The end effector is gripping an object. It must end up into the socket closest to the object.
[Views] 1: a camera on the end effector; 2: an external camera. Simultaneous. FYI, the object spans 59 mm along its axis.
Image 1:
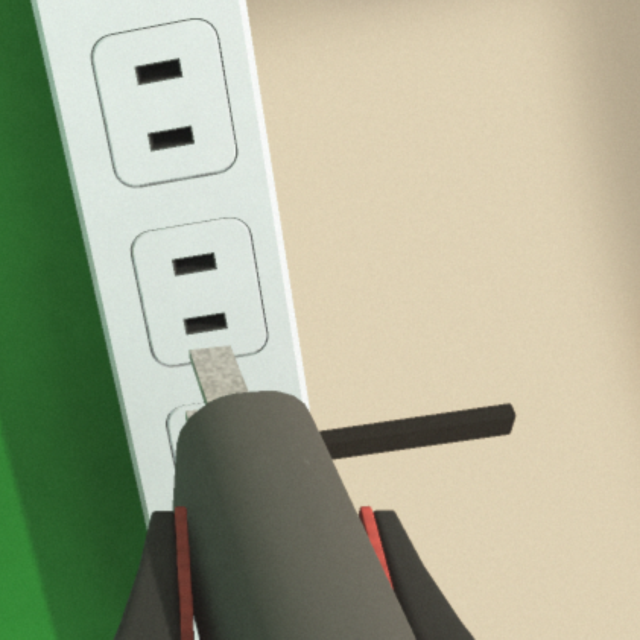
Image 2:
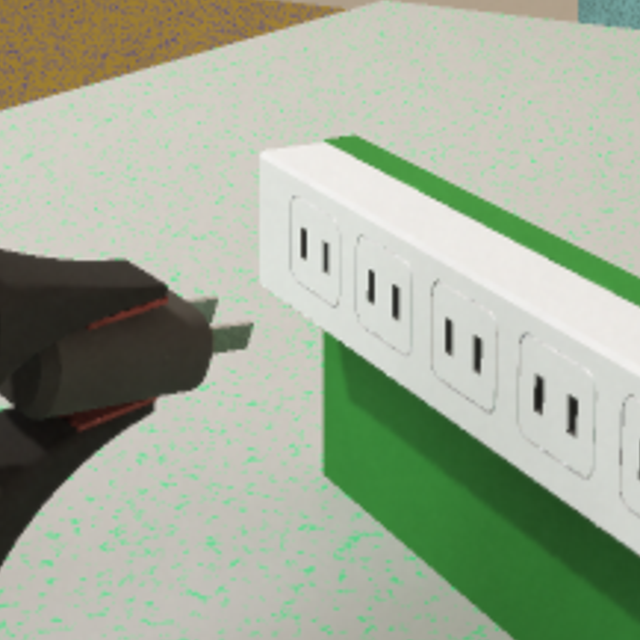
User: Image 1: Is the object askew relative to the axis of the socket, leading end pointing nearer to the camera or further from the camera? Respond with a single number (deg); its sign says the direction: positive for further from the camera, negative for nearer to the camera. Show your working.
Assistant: If it were straight, the object would be seen about 28° from end-on
It's seen about 46° from end-on
Its tail end leans 46 - 28 = 18° further from the camera, so its leading end points nearer to the camera
Final answer: -18

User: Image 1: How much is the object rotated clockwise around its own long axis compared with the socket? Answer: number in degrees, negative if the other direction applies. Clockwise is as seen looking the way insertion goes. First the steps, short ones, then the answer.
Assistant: Across its leading end, its midline runs from (186, 382) to (226, 378)
Matched to the socket, that would run from (186, 385) to (226, 375)
So it's rolled about 11° clockwise
Final answer: +11

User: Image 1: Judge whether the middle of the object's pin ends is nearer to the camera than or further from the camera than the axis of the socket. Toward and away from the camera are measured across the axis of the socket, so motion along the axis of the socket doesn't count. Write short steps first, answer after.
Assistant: Image 1: leading end at (206, 380), socket at (200, 294)
Image 2: leading end at (232, 321), socket at (383, 294)
Let g be the gap along the axis, d the offset away from image 1's camera, and s the offset to the right in image 1
s ≈ -0.2 mm
In image 1 it looks 13.3 mm out along the axis: 0.39 g + 0.92 d = 13.3
In image 2 it looks 34.1 mm out along the axis: 0.9 g - 0.38 d - 0.2 s = 34.1
Solving: g = 37.3 mm, d = -1.3 mm
Final answer: Nearer

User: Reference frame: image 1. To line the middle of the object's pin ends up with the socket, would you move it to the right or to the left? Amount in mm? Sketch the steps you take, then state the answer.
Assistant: Leading end at (206, 380), socket at (200, 294)
Gap along the axis ≈ 37.2 mm
Pushed straight in, it lands at (198, 288)
Its miss has a component of 0.9 px to the left
Scale that way ≈ 5.13 px/mm
Offset = 0.9 / 5.13 = 0.2 mm
Final answer: Right, 0.2 mm

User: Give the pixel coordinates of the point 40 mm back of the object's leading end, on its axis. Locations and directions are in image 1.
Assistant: (289, 621)

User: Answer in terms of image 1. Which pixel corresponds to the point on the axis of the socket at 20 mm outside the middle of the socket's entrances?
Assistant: (204, 339)

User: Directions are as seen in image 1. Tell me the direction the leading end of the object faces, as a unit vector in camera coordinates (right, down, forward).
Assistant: [-0.17, -0.51, 0.84]

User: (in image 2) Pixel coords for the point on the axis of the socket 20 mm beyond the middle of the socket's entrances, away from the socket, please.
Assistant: (305, 309)

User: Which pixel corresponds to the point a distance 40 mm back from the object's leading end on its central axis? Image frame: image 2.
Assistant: (81, 344)

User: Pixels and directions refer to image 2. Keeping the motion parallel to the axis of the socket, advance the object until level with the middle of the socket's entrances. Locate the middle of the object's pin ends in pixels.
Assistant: (380, 293)

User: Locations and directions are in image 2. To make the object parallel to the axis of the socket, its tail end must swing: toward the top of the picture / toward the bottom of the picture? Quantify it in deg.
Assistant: Down, 2°

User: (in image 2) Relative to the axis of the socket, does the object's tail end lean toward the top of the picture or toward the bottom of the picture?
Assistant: Up
